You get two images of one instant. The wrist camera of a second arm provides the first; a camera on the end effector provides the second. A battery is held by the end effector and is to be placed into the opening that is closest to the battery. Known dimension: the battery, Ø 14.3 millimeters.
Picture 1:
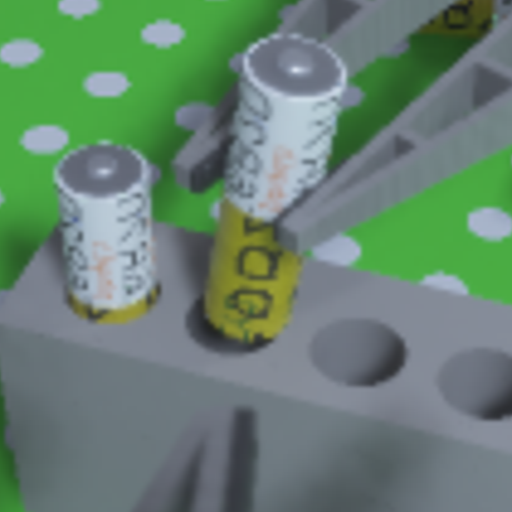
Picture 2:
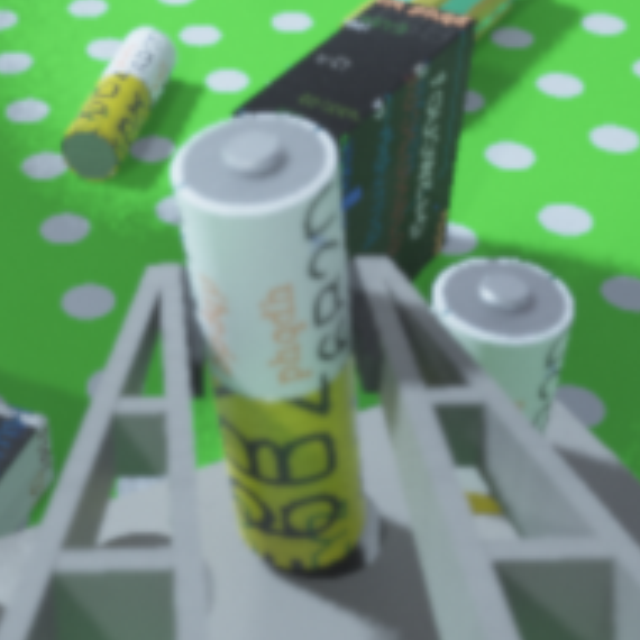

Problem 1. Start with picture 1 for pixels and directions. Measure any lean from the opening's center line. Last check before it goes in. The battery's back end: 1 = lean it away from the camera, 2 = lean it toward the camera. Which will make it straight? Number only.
1
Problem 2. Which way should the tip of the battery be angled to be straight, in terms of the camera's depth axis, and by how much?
Toward the camera, 3.3°
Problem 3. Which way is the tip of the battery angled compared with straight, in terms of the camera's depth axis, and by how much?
Away from the camera, 3.3°
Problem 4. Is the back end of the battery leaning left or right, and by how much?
Right, 7.4°
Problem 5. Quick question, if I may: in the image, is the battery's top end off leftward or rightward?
It is off 7.4° rightward.
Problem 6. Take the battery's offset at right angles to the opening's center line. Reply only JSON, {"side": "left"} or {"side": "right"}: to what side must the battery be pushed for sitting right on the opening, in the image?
{"side": "left"}
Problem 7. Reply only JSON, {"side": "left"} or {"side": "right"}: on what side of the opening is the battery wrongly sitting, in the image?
{"side": "right"}
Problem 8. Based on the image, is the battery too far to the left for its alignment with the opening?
No
